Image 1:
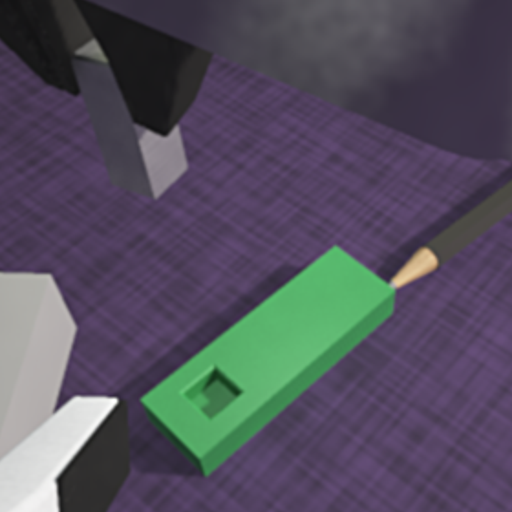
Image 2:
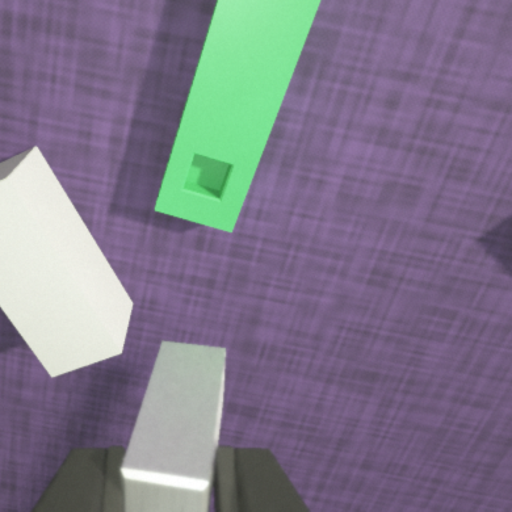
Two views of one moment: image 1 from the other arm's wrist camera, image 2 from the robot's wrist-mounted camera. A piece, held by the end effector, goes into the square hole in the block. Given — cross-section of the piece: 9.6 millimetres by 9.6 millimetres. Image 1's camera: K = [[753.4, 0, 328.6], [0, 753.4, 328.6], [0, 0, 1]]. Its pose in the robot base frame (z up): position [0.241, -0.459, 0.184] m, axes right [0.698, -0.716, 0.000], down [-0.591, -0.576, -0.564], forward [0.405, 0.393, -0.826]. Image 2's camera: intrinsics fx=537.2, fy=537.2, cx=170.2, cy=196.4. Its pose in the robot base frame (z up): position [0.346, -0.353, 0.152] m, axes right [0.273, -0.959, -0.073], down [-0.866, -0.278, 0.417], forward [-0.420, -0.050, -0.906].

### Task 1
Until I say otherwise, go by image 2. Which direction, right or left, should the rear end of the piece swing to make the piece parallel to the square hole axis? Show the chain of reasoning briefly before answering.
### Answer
Tip at [193, 368]
20 mm back along its center line: [171, 474]
If it were straight, that would be at [187, 485]
The difference has a component of 16.9 px left
At about 8.31 px/mm, that's 16.9 / 8.31 = 2.0 mm
Its rear end leans asin(2.0 / 20) = 6° that way, so its tip points right
Final answer: right
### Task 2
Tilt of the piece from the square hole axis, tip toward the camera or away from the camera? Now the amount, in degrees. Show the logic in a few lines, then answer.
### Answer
If it were straight, the piece would be seen about 42° from end-on
It's seen about 38° from end-on
Its rear end leans 42 - 38 = 4° toward the camera, so its tip points away from the camera
Final answer: away, 4°
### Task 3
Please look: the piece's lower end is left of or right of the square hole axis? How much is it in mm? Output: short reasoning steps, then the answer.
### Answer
Tip at [193, 368], square hole at [207, 177]
Gap along the axis ≈ 76.2 mm
Pushed straight in, it lands at [202, 178]
Its miss has a component of 4.2 px left
Scale that way ≈ 3.54 px/mm
Offset = 4.2 / 3.54 = 1.2 mm
Final answer: left, 1.2 mm
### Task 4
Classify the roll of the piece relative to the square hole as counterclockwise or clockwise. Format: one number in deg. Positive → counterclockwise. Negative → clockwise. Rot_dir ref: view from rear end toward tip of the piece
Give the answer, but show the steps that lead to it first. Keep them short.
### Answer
Across its tip, its midline runs from [166, 365] to [221, 372]
Matched to the square hole, that would run from [167, 359] to [219, 378]
So it's rolled about 16° counterclockwise
Final answer: 16
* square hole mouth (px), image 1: [211, 392]
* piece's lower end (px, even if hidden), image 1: [150, 178]
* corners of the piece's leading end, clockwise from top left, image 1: [116, 186], [146, 159], [184, 171], [155, 199]
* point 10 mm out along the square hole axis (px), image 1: [206, 372]
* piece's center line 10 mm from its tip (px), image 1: [137, 130]
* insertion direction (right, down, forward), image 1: [0.00, 0.56, 0.83]
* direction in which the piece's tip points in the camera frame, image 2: [0.17, -0.33, 0.93]
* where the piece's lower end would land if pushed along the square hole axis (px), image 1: [207, 390]
